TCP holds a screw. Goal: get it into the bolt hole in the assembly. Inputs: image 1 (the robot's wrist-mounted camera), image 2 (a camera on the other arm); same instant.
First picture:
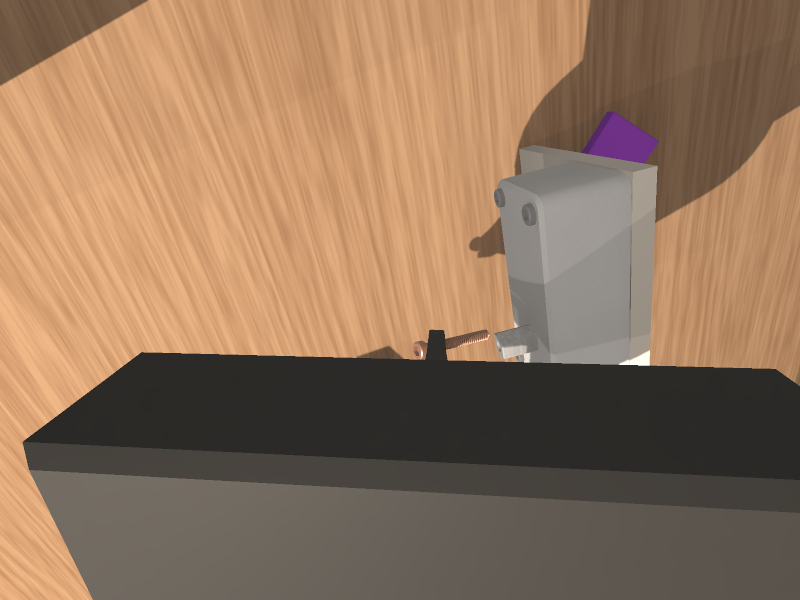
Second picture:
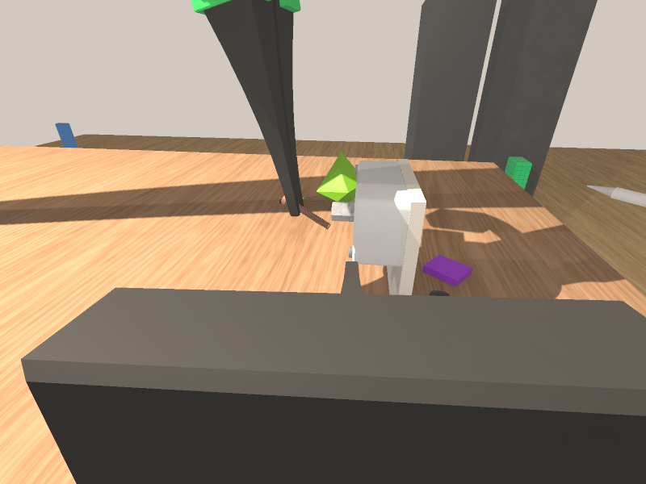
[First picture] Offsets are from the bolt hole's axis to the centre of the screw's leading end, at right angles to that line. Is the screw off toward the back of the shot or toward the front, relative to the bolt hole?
Toward the back
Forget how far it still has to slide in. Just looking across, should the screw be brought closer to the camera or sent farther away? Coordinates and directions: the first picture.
closer
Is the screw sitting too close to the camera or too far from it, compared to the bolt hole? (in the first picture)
Too far
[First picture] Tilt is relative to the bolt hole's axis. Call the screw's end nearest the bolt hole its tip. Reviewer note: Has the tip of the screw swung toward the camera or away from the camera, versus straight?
The tip has swung 30° away from the camera.
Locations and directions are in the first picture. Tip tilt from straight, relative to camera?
30° away from the camera.
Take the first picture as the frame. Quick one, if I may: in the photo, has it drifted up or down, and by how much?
Up, 5.0 mm
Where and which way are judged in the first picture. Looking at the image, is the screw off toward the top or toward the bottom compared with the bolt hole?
It's off toward the top of the image.
